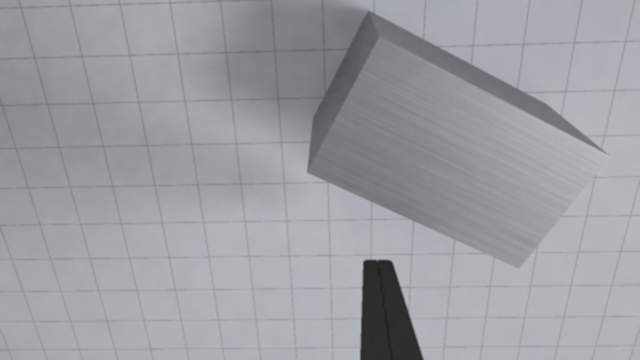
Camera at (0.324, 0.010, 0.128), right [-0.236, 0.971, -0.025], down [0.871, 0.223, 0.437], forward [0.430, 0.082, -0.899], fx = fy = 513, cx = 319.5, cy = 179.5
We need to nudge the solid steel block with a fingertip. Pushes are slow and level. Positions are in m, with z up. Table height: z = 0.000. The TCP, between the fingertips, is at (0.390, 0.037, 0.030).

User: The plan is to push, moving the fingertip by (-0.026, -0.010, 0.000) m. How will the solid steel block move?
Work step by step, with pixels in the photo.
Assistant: The push goes from (376, 268) to (365, 161).
In the photo, it goes mostly up.
The center of mass is at (440, 134). Projected to the push's height, it's at (452, 156).
The push's line passes left of the center of mass.
Pushing up, left of the center of mass, turns it clockwise.
Answer: It slides, and turns clockwise by about 20° (seen from above).
